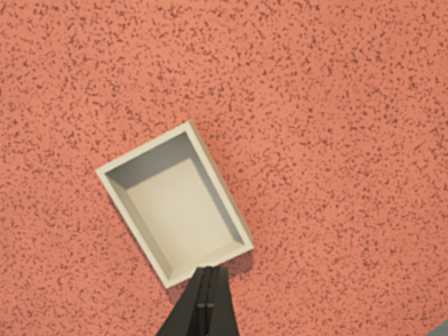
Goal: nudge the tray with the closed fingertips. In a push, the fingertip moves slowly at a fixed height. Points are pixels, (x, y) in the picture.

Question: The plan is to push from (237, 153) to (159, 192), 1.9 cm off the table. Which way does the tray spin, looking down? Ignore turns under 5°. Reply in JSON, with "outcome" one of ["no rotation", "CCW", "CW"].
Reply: {"outcome": "CCW"}
